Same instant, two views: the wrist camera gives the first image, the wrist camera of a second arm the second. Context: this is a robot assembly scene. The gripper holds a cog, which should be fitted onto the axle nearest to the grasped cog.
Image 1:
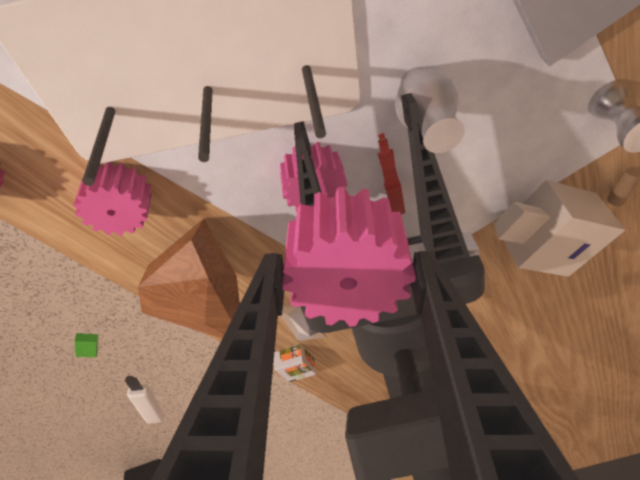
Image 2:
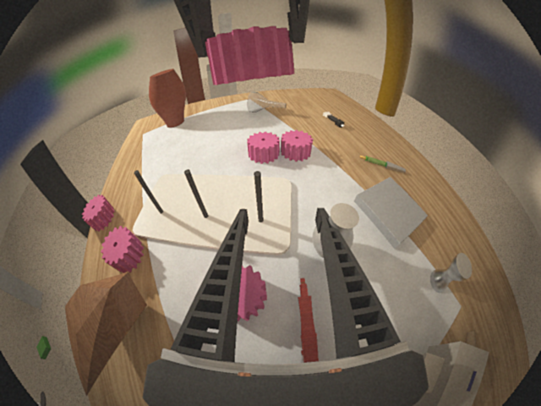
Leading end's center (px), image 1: x=345, y=236
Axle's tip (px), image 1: x=320, y=133
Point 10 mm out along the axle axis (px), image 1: x=323, y=147
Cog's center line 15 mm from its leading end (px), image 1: x=347, y=264
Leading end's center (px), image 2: x=253, y=77
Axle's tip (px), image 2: x=257, y=173
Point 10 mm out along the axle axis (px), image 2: x=256, y=162
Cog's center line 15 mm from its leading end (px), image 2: x=250, y=50
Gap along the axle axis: 6.66 cm
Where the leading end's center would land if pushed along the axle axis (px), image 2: x=258, y=170
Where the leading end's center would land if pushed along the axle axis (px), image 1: x=321, y=128
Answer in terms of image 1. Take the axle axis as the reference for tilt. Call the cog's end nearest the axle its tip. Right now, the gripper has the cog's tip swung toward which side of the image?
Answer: Right
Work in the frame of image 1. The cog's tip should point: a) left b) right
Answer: a
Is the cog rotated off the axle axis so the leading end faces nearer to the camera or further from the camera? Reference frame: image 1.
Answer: Further
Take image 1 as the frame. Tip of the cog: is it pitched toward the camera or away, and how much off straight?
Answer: Away, 10°
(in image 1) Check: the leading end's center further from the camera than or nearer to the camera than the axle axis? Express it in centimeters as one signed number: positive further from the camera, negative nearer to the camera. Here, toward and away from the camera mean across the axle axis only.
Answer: -0.28
